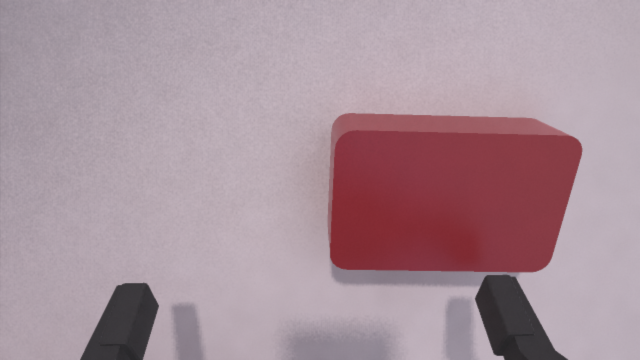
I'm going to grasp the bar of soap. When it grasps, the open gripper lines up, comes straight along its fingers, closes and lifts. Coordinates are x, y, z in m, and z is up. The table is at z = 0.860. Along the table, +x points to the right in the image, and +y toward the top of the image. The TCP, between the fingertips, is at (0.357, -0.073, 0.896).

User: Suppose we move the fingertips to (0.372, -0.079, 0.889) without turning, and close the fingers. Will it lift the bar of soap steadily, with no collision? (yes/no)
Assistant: no

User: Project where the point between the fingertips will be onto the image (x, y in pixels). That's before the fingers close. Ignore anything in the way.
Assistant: (360, 289)

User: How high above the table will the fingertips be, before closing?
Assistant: 0.029 m

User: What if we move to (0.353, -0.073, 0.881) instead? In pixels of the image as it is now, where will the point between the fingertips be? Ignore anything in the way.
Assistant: (306, 265)

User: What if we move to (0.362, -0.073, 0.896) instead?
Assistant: (333, 290)

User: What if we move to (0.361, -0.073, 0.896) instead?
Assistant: (330, 290)

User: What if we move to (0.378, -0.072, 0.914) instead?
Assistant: (390, 324)

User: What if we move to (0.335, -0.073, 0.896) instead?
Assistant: (251, 291)
